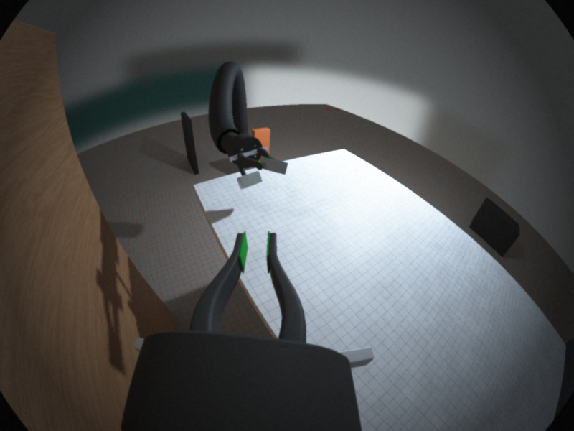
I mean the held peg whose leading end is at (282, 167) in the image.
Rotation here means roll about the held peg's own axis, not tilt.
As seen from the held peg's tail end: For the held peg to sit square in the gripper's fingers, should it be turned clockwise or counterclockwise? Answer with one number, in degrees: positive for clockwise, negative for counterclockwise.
+26.4
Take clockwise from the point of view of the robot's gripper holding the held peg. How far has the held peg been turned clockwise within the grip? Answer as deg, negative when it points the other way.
-26.4
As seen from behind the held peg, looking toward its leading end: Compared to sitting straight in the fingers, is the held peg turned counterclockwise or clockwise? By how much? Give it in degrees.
26.4° counterclockwise
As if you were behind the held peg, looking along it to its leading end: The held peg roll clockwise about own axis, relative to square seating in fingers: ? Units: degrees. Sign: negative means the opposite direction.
-26.4
